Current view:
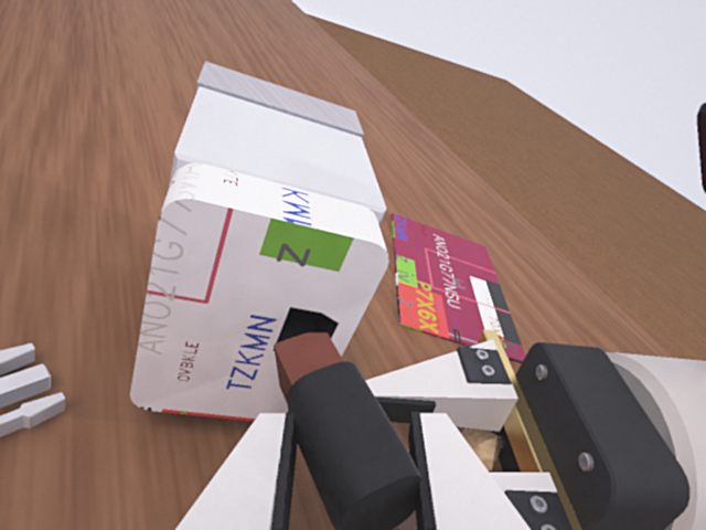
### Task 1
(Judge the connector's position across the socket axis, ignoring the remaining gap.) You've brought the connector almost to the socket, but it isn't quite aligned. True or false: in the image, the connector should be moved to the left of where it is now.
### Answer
False

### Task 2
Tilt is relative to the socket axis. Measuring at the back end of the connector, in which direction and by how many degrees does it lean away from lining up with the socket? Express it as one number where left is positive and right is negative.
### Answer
-18°

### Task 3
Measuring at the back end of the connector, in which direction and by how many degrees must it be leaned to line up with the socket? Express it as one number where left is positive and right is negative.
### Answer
+18°

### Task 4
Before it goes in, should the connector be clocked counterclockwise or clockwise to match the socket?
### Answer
clockwise
